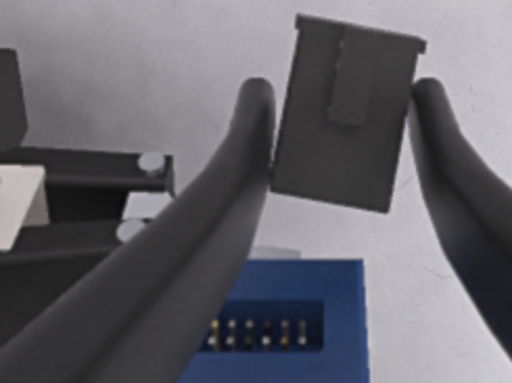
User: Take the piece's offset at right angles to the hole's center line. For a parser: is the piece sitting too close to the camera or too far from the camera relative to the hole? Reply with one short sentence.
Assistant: It is too far from the camera.

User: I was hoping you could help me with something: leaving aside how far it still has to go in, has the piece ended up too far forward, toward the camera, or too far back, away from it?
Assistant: back

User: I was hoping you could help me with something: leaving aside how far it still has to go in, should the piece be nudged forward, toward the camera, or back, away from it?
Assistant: forward

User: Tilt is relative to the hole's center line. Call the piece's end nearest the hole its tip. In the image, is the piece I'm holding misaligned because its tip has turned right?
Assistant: No

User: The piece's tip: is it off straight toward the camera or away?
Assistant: Toward, by 31°.

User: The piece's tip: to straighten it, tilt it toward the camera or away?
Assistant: Away, by 31°.

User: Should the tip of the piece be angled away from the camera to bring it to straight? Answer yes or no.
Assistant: yes

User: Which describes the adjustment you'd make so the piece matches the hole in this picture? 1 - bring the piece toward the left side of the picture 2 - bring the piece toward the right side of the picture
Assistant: 1

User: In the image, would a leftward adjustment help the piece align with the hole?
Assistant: Yes

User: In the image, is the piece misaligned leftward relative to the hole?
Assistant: No
